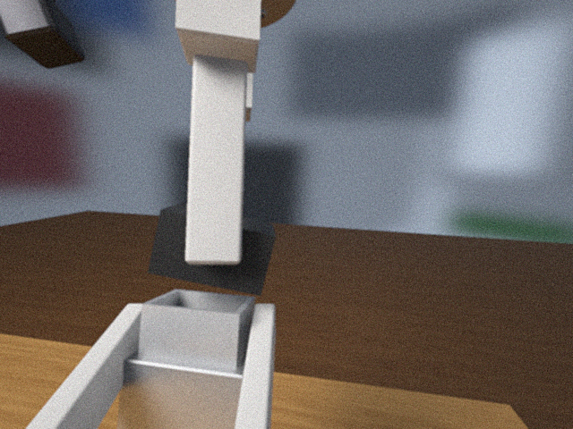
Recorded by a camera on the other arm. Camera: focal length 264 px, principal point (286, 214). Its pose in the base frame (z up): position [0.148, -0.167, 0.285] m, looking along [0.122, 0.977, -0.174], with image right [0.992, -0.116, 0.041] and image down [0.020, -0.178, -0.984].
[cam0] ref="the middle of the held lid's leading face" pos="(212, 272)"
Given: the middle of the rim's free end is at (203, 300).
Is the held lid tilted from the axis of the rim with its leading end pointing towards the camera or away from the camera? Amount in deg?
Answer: Away, 11°
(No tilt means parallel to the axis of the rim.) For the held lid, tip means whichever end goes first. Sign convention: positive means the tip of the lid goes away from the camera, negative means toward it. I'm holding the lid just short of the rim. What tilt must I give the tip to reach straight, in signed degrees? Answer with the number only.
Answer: -11
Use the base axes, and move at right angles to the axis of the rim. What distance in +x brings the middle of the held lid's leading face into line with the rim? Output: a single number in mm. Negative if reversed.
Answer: -3.1
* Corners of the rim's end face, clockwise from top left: (142, 304), (175, 289), (255, 297), (239, 314)
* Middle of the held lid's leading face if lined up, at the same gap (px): (205, 271)
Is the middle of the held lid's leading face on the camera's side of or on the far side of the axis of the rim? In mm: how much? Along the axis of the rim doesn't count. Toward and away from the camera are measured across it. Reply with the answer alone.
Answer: Camera's side, 1.5 mm
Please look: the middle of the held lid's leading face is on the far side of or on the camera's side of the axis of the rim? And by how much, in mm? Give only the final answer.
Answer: Camera's side, 1.5 mm
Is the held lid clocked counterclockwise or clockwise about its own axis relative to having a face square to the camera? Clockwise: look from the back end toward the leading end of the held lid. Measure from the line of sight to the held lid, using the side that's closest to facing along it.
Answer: Clockwise
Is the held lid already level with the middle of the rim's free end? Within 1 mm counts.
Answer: No
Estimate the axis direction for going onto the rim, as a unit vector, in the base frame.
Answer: [-0.04, -0.20, -0.98]
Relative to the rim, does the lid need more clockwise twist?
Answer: Yes.
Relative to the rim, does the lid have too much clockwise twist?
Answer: No.
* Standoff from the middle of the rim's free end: 12.8 mm
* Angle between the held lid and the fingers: 15°
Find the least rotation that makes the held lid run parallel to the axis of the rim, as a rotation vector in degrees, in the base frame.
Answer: [-9, -10, 2]
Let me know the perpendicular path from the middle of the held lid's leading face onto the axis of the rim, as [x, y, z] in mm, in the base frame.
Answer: [-3.1, 1.0, -0.1]
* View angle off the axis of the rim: 74°
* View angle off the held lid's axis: 69°
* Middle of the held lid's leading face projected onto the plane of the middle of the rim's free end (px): (210, 301)
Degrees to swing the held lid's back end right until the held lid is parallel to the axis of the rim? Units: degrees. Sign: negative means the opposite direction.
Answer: -9
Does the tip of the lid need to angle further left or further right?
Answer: Further right
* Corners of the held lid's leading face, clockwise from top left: (147, 273), (171, 252), (260, 271), (260, 296)
